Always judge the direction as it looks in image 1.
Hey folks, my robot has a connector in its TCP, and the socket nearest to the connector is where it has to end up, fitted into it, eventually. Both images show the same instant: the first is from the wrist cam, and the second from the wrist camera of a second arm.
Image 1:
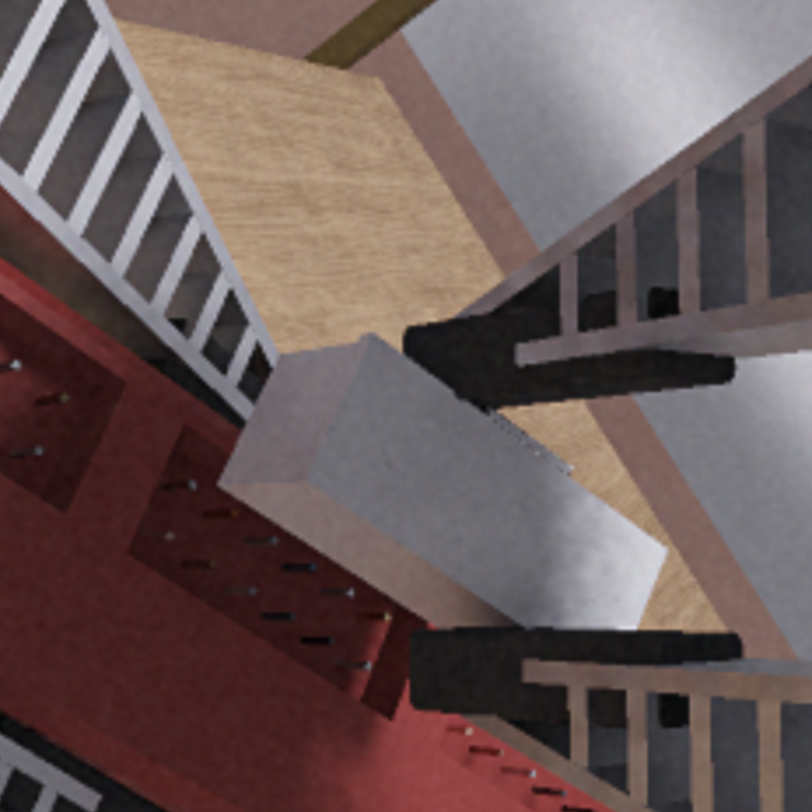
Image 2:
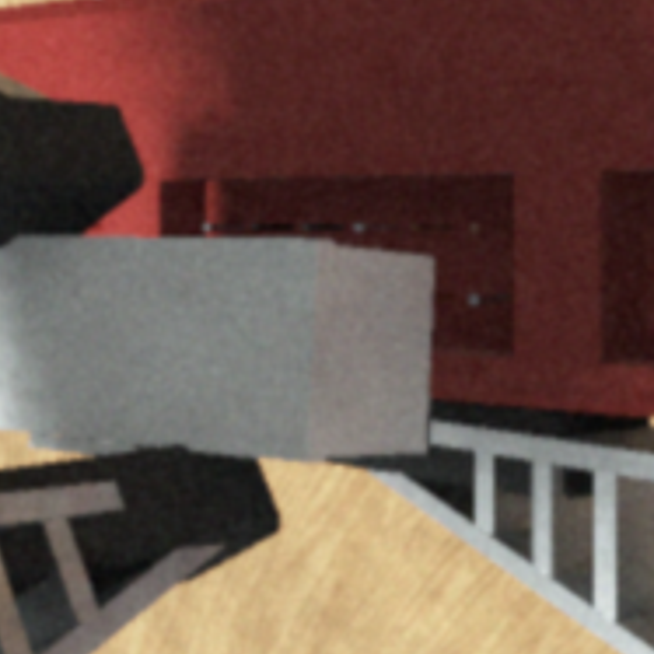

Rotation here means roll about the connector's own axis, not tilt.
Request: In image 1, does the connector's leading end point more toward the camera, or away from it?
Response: away
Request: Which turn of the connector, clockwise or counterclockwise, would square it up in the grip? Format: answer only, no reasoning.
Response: counterclockwise
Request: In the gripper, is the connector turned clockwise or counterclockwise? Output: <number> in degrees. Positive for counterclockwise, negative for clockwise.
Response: -28.8
